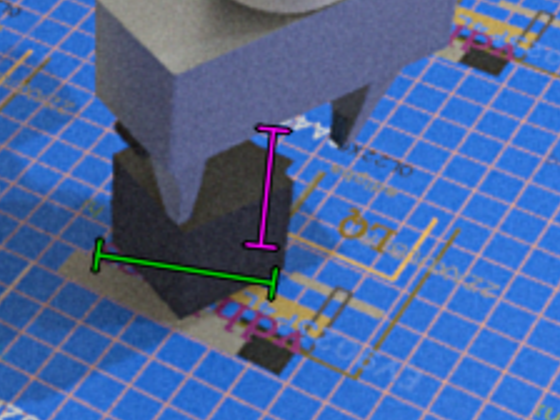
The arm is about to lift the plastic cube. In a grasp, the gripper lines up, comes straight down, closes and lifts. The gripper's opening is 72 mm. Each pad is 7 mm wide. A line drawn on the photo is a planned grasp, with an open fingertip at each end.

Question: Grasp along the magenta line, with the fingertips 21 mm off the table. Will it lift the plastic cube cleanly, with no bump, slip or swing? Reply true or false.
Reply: false
